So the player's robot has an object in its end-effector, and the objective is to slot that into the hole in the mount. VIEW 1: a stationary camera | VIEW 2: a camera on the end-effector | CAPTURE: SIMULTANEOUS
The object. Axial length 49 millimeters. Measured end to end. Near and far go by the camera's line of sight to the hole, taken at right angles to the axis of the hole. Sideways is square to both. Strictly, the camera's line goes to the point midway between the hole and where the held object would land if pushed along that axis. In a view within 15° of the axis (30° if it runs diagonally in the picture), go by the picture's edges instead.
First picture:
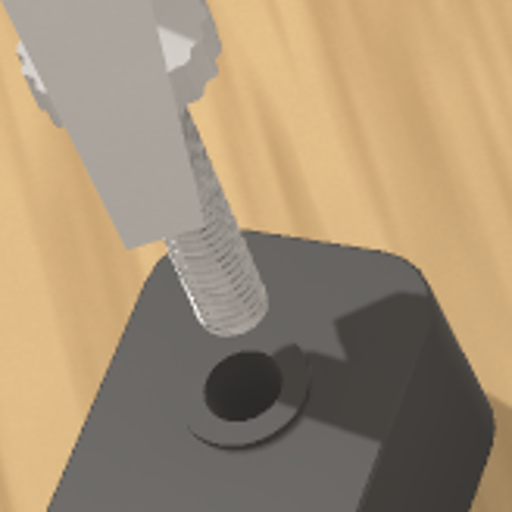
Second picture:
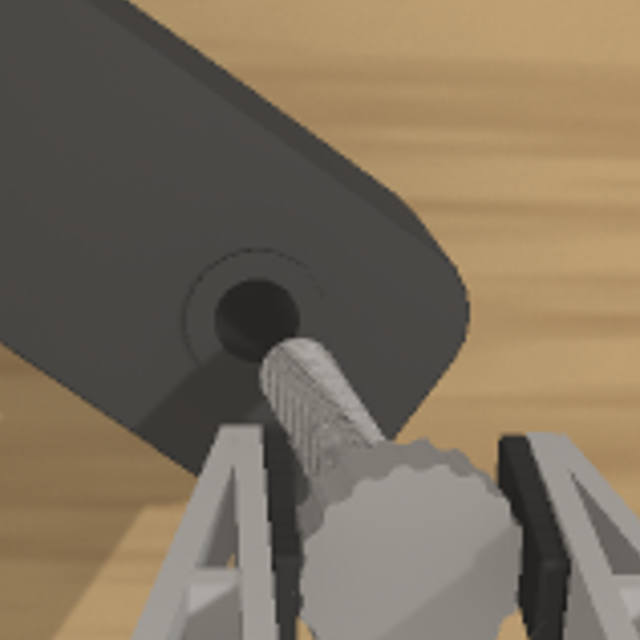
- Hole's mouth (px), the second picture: (256,320)
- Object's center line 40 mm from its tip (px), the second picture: (387,530)
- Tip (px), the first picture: (234,309)
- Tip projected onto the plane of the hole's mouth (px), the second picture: (288,347)
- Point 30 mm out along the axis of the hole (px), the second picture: (278,399)
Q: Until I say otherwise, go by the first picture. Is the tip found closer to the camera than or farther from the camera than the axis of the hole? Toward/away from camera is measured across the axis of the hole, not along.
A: Farther
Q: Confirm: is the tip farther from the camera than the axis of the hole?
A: Yes
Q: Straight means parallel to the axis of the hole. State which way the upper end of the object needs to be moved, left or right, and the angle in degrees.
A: Left, 5 degrees
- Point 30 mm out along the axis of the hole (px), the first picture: (162,259)
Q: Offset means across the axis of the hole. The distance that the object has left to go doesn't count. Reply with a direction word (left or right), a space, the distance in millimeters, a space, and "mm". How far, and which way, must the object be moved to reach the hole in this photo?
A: left 4 mm
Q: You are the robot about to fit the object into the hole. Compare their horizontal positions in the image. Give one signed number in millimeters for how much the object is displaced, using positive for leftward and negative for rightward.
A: -4 mm
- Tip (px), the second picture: (297,373)
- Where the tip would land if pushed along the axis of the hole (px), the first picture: (260,351)
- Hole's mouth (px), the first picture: (243,386)
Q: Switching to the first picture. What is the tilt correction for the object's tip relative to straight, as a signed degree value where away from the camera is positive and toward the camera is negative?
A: +5°
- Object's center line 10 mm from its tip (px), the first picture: (211,257)
